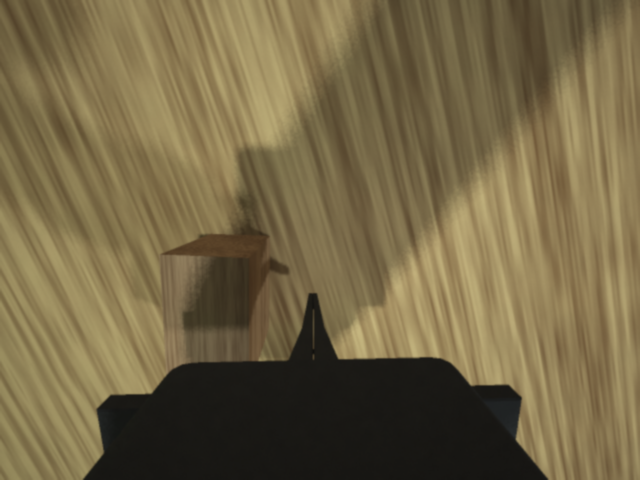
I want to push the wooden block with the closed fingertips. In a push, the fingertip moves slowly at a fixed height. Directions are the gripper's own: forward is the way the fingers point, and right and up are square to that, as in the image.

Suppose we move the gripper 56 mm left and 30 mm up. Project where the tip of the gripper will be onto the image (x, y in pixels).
(223, 252)

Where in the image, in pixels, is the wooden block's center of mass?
(227, 300)

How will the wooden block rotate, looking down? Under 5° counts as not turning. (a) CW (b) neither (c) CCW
c
